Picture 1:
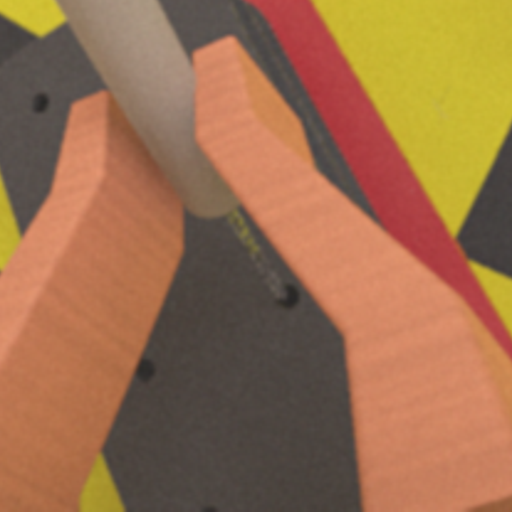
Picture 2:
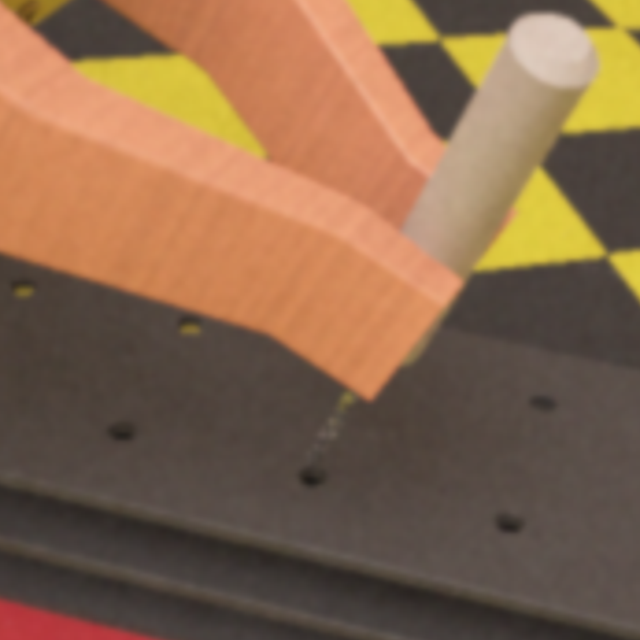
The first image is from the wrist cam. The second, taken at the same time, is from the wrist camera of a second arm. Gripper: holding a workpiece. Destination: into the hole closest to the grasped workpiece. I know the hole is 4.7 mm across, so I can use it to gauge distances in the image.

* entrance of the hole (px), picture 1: [287, 296]
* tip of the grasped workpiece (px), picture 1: [285, 300]
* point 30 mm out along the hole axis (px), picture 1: [213, 285]
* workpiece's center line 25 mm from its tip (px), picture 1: [243, 233]
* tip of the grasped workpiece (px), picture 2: [308, 466]
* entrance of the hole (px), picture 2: [312, 475]
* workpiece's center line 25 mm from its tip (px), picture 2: [356, 385]
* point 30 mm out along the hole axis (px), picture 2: [325, 321]
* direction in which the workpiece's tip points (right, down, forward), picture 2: [-0.31, 0.54, 0.78]
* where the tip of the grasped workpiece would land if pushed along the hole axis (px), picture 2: [308, 473]
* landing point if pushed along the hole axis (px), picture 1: [288, 300]

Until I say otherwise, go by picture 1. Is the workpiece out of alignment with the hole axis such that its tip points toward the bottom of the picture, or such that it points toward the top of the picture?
down

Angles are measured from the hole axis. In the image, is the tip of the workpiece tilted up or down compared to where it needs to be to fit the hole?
down

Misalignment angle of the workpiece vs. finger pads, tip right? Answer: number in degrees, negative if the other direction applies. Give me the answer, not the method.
-11

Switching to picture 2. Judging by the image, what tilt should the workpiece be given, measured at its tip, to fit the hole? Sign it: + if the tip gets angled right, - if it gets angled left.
14°

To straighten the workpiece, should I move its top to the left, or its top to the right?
Top to the left

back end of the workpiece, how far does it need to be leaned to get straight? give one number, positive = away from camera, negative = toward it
+19°

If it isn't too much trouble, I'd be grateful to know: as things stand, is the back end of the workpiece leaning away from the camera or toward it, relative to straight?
Toward
